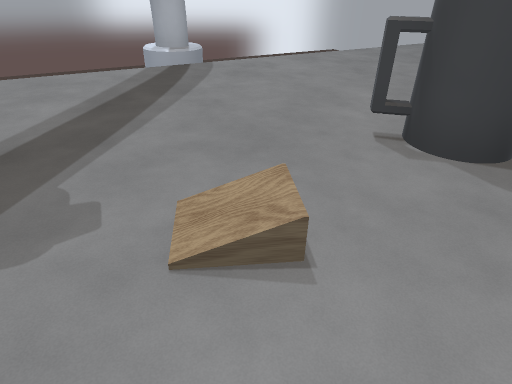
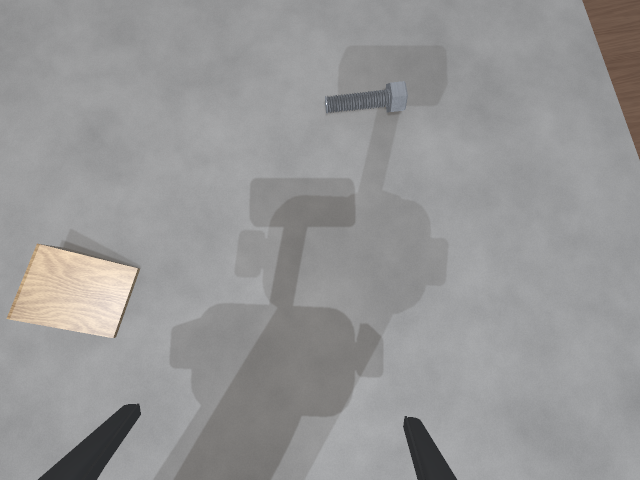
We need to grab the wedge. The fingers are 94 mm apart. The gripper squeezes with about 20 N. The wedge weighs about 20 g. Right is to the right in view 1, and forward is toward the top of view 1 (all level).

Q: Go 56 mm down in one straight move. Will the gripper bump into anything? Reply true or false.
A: false
